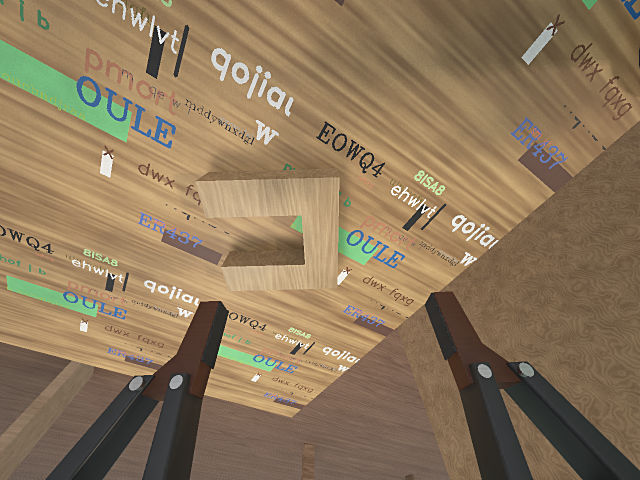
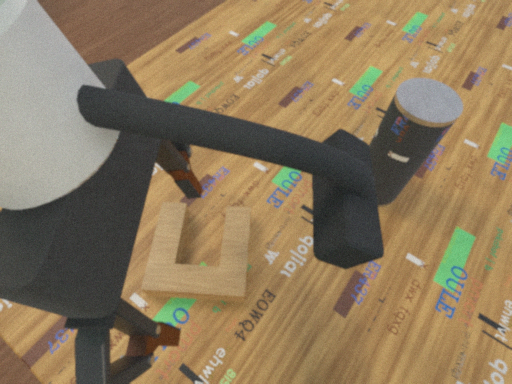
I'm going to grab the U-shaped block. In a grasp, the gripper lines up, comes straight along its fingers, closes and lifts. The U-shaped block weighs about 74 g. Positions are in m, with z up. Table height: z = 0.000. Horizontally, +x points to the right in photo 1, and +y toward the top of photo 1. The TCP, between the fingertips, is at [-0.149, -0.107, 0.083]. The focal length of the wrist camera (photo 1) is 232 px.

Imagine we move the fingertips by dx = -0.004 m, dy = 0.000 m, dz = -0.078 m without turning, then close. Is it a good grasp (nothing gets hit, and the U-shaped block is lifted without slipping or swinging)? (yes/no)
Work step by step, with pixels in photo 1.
Open fingertips: [254, 231] and [382, 225]
Their height above the table: 0.006 m
Way in: clear.
The fingers overlap it by 0.018 m from their tips.
Width at the pads: 0.025 m
Once gripped, the pads press on it head-on.
Weight: about 74 g
Center of mass: [286, 234]
The pads can hold that.
Answer: yes

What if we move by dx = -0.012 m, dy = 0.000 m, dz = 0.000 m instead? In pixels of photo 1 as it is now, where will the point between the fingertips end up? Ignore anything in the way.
[301, 302]

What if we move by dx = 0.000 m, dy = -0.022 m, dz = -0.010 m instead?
[324, 316]

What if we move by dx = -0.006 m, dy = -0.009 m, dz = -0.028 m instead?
[315, 279]

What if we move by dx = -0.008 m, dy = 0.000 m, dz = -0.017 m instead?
[310, 279]

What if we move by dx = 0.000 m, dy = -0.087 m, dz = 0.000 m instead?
[324, 392]

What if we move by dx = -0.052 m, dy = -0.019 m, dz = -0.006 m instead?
[233, 318]

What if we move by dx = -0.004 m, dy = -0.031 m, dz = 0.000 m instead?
[317, 341]

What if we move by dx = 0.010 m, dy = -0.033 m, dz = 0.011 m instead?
[344, 362]
